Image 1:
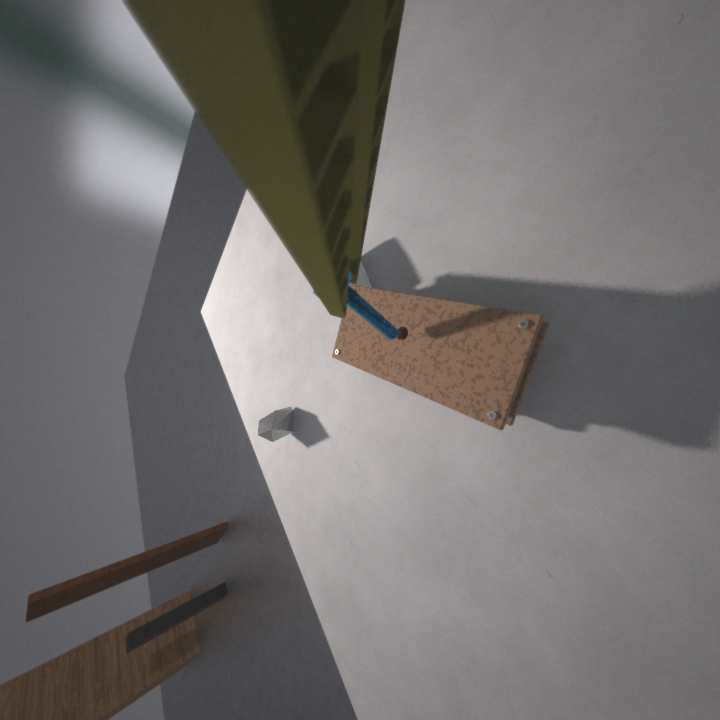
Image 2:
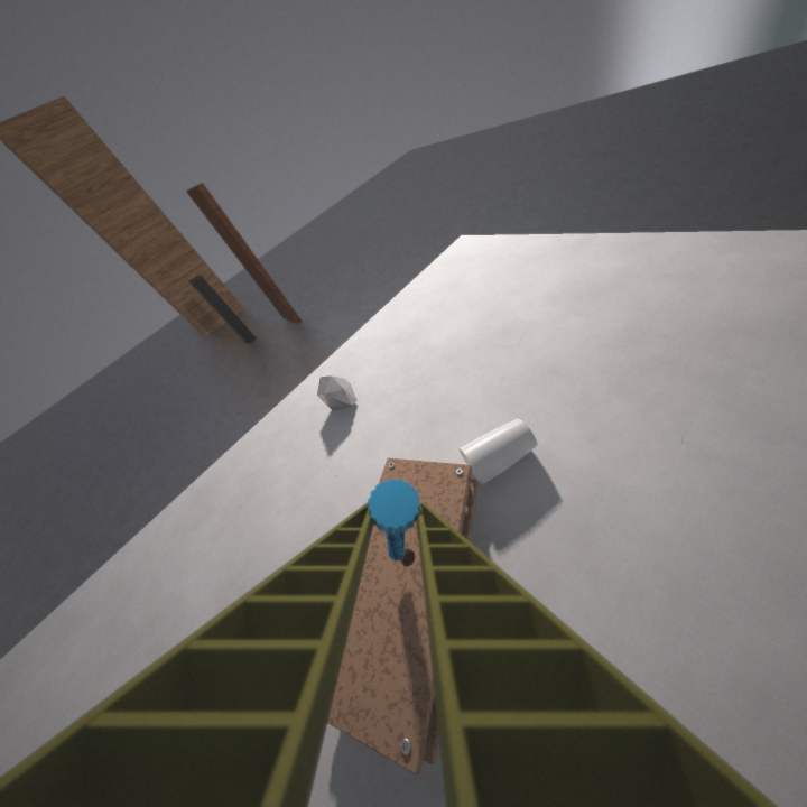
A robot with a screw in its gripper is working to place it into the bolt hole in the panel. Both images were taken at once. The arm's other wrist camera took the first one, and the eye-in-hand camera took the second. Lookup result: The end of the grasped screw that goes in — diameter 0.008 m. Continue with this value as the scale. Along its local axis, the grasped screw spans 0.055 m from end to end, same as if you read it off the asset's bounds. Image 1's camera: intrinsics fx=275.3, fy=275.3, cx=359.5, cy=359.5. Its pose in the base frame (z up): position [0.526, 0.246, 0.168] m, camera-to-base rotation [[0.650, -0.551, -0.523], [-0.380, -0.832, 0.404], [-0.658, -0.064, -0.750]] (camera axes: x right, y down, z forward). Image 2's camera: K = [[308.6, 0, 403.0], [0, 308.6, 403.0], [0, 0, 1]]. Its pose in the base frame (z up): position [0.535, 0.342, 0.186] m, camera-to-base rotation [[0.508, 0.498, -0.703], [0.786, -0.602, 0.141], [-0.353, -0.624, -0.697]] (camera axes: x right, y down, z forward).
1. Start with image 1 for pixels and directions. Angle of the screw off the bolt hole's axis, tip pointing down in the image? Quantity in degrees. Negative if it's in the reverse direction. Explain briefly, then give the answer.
Tip at (393, 334)
30 mm back along its center line: (361, 306)
If it were straight, that would be at (359, 326)
The difference has a component of 19.8 px up in the image
At about 1.99 px/mm, that's 19.8 / 1.99 = 9.9 mm
Its back end leans asin(9.9 / 30) = 19° that way, so its tip points down in the image
=> 19
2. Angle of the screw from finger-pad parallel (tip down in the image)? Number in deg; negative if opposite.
0
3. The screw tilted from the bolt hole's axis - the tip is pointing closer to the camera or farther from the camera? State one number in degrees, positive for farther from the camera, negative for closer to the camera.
-8
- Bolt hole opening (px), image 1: (402, 333)
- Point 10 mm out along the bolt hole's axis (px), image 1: (392, 330)
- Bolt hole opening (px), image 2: (407, 557)
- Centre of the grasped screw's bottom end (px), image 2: (396, 552)
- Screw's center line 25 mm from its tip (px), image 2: (395, 533)
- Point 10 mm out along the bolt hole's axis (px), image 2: (400, 551)
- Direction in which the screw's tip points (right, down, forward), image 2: [0.00, 0.69, 0.72]
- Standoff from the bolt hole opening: 10.0 mm
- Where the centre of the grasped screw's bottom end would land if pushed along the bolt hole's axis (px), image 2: (403, 558)
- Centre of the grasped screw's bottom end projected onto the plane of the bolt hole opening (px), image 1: (402, 336)
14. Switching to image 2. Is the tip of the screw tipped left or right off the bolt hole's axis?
Left
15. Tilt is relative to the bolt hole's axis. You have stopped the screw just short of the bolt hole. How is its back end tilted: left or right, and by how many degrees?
Right, 21°
